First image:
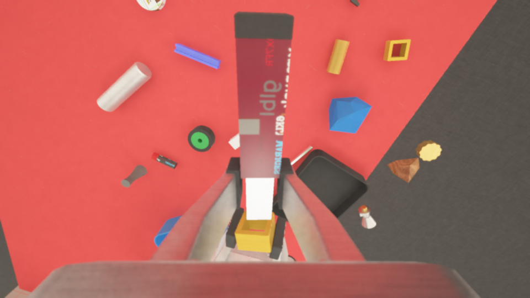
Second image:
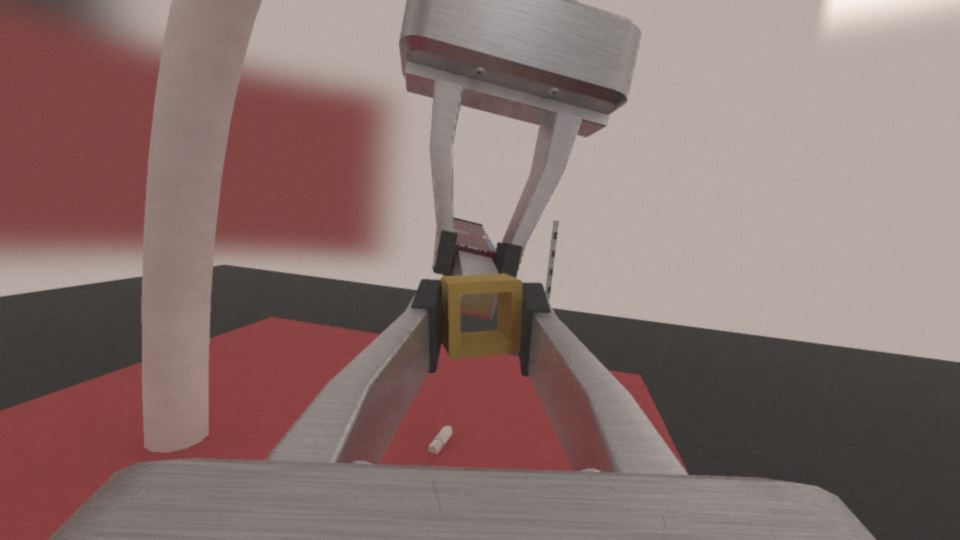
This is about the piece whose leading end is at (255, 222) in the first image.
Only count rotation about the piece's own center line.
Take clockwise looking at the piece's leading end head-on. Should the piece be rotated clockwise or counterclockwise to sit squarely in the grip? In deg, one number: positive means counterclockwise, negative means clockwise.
2
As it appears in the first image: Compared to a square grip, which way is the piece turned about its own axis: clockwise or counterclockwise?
clockwise
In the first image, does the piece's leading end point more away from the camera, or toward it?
toward
